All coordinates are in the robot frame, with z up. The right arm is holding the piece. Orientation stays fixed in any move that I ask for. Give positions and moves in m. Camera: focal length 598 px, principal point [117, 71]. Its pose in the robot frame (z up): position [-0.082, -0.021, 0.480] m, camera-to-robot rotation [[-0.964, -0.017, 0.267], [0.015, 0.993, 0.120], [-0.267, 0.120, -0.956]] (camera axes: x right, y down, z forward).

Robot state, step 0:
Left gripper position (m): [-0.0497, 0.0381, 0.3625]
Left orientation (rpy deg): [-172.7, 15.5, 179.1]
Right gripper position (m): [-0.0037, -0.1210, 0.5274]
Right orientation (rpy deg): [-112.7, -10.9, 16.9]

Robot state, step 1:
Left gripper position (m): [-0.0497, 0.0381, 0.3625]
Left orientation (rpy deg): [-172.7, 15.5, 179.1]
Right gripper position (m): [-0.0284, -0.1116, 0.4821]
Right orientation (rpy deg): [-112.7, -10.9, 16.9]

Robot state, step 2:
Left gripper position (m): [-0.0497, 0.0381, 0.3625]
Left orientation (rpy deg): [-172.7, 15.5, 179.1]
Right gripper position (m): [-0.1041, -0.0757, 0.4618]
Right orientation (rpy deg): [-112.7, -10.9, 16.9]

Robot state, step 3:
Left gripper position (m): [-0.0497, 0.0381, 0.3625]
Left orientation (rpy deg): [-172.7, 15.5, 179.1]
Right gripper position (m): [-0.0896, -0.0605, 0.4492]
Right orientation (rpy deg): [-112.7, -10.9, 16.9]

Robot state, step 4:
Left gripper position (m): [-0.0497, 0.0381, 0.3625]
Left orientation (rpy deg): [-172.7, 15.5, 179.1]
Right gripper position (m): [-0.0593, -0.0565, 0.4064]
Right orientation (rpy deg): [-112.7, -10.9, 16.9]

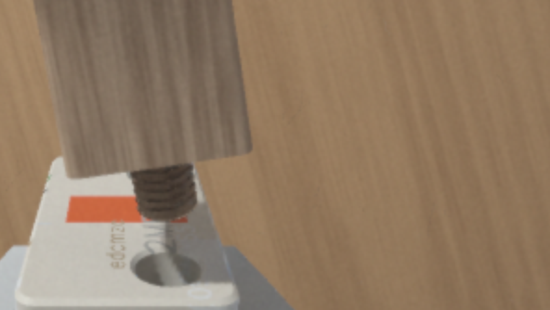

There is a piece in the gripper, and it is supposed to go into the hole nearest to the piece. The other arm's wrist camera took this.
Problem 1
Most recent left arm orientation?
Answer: [-172.7, 15.5, 179.1]

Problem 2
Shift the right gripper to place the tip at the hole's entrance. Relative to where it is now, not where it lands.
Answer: [-0.0001, 0.0098, 0.0007]

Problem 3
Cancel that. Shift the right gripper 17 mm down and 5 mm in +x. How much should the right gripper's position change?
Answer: [0.0050, 0.0000, -0.0170]
